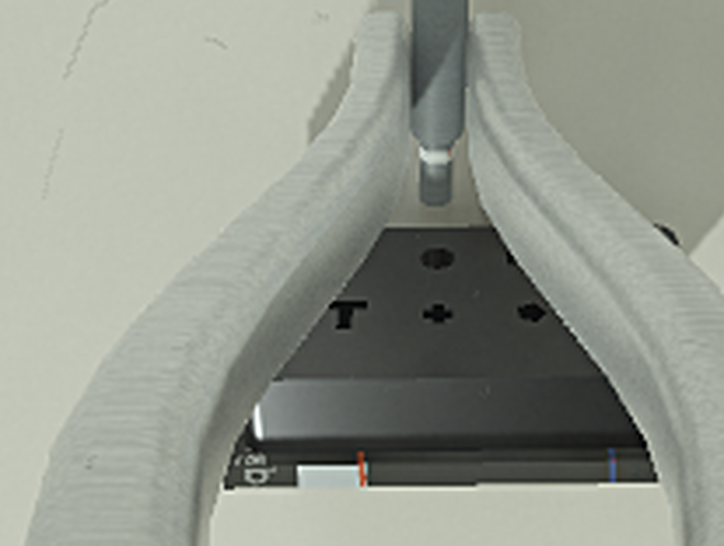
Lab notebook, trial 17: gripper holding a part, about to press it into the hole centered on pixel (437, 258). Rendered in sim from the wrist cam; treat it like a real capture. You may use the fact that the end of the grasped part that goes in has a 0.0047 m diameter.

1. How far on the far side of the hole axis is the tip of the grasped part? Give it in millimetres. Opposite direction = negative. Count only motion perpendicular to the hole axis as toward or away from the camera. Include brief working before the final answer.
Leading end at [435, 198], hole at [437, 258]
Gap along the axis ≈ 17.1 mm
Pushed straight in, it lands at [436, 294]
Its miss has a component of 36.5 px toward the camera
Scale that way ≈ 4.03 px/mm
Offset = 36.5 / 4.03 = 9.1 mm
Answer: -9.1
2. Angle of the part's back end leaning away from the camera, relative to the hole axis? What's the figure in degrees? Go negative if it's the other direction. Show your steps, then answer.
If it were straight, the part would be seen about 56° from end-on
It's seen about 56° from end-on
Its back end leans 56 - 56 = 0°
Answer: 0
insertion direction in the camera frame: [0.00, 0.85, 0.52]
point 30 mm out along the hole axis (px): [436, 85]
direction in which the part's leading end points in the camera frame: [-0.03, 0.85, 0.53]
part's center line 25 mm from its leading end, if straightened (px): [434, 37]
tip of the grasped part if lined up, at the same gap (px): [436, 163]
